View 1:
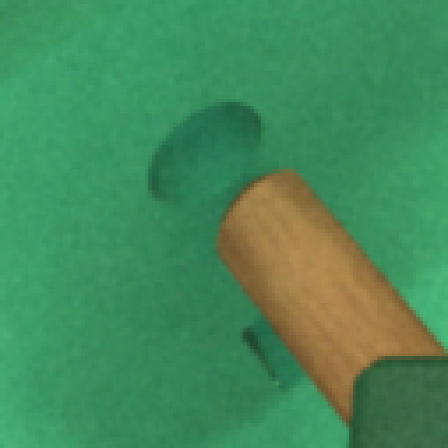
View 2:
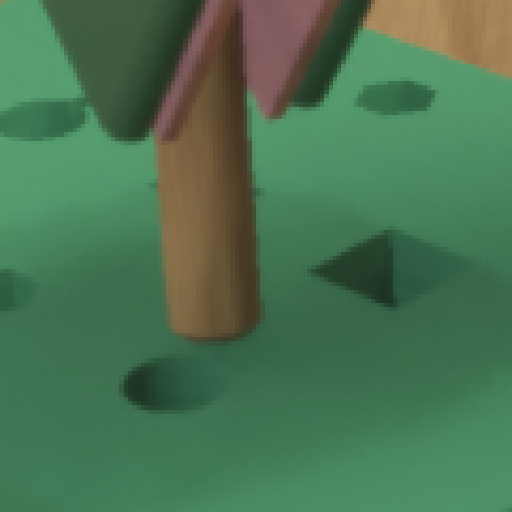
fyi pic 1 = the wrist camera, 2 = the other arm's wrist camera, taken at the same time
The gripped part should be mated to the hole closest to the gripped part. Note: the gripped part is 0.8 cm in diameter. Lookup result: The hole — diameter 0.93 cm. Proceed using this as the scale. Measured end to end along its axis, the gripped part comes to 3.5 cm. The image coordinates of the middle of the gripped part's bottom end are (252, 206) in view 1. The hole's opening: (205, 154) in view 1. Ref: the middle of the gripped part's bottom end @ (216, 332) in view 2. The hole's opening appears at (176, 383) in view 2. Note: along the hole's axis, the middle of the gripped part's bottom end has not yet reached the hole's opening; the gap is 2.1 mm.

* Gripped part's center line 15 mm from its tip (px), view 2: (204, 162)
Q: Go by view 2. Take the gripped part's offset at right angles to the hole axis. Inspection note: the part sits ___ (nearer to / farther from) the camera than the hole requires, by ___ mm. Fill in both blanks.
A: Farther from, 4.3 mm
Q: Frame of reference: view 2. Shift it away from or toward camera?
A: Toward
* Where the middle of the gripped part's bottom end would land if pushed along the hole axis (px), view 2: (218, 353)
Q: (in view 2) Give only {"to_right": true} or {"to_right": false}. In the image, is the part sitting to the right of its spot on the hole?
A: {"to_right": true}
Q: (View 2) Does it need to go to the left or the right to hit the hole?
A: left
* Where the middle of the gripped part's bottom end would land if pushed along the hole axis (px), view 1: (241, 185)
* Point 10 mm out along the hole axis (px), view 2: (166, 279)
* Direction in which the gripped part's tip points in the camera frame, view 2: [0.06, 0.93, 0.36]
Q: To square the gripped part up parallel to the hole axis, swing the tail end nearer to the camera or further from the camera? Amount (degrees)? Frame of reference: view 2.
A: 11 degrees nearer
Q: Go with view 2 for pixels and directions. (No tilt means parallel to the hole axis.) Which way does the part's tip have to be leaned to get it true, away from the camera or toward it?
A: Away
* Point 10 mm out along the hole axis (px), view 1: (260, 256)
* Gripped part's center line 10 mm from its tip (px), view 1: (330, 303)
